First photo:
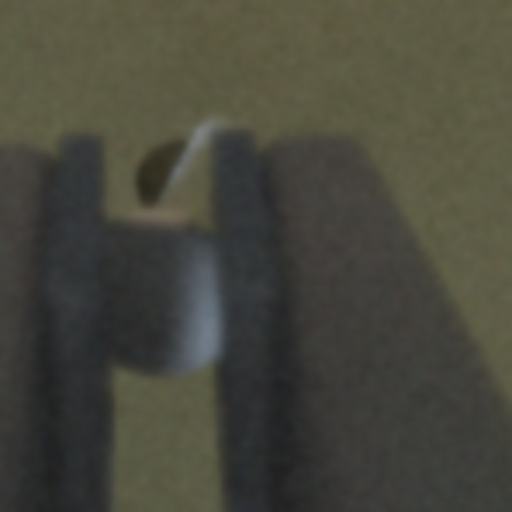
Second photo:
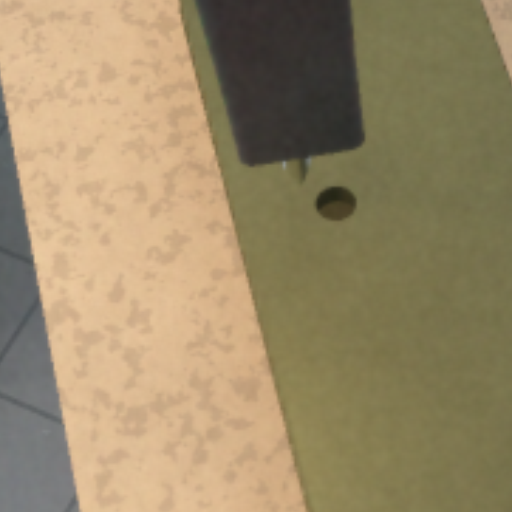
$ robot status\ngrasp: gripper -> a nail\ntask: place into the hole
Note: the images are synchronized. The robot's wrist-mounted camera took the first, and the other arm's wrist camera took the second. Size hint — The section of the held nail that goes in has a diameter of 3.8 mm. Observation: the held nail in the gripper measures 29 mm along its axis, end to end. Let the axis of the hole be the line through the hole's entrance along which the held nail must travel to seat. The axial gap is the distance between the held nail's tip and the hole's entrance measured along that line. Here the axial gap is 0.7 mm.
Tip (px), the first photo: (237, 119)
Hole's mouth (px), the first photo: (181, 184)
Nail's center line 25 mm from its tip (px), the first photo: (166, 269)
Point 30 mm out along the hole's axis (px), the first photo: (135, 412)
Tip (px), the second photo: (300, 184)
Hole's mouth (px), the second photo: (336, 203)
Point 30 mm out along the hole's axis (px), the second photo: (325, 69)
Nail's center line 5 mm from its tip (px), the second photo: (297, 166)
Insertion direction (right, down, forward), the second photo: [0.01, 0.47, 0.89]
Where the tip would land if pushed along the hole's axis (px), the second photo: (301, 187)
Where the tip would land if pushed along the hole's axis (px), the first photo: (237, 115)
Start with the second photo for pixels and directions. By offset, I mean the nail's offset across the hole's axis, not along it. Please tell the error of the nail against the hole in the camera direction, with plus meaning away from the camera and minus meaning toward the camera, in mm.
+3 mm
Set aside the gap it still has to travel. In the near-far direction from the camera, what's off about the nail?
It's too far from the camera.
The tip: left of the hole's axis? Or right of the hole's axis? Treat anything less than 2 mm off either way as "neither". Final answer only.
Left
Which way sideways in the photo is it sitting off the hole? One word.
left
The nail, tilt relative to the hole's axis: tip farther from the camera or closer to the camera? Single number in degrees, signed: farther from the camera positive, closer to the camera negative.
5
